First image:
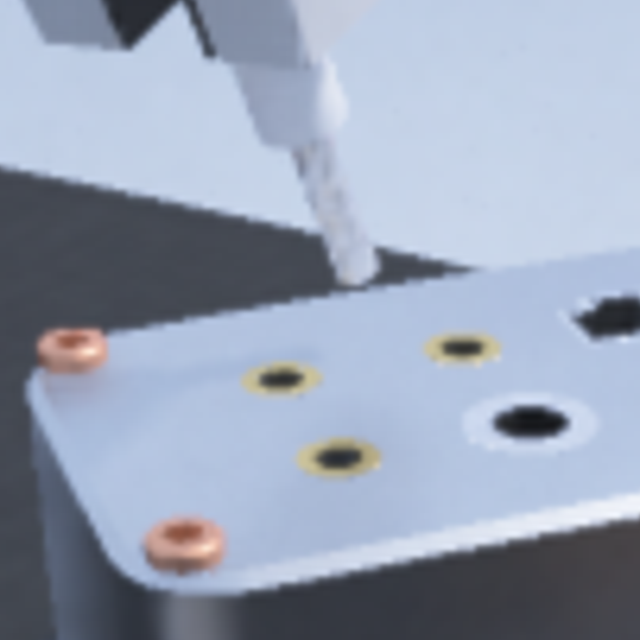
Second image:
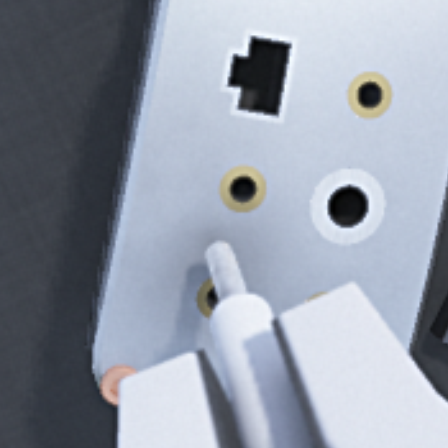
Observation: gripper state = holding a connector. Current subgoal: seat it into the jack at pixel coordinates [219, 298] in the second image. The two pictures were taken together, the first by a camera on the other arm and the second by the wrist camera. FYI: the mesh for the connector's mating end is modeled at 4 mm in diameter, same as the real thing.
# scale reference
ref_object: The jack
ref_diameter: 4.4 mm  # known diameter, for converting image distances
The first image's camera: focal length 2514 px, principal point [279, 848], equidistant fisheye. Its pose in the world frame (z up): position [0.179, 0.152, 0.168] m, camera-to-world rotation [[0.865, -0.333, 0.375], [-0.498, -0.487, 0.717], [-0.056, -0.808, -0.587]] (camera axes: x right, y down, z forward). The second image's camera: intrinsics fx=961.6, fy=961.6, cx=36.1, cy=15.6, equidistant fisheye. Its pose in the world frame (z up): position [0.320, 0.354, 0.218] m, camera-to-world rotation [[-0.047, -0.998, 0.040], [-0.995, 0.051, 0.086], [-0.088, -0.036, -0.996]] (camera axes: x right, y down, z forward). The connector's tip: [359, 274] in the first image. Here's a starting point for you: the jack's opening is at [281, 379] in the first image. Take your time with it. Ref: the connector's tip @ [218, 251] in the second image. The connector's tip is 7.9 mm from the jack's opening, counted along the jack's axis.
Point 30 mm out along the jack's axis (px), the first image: [262, 75]
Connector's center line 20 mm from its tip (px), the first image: [295, 103]
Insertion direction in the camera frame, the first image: [0.06, 0.81, 0.59]
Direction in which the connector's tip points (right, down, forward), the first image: [0.30, 0.62, 0.72]
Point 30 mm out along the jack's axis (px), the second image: [242, 356]
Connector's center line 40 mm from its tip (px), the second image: [274, 426]
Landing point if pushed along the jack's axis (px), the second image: [213, 241]
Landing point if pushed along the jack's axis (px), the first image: [363, 351]
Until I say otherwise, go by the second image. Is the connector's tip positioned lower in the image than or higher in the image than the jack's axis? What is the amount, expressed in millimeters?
Higher, 9 mm
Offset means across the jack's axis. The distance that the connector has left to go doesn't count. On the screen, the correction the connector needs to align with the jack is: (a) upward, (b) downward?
(b) downward
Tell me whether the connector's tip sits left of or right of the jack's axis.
Left
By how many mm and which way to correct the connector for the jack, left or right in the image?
1 mm right
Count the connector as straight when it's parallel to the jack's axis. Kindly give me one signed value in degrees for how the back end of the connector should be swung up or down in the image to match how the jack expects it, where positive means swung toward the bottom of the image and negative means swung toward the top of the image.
-19.0°
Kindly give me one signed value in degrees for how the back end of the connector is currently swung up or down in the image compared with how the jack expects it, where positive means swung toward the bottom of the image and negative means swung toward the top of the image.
+19.0°
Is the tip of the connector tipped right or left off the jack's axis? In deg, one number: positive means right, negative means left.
-4.8
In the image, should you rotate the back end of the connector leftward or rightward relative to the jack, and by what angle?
Leftward, 4.8°
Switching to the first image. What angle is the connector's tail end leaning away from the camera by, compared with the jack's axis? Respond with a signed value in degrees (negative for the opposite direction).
-13.2
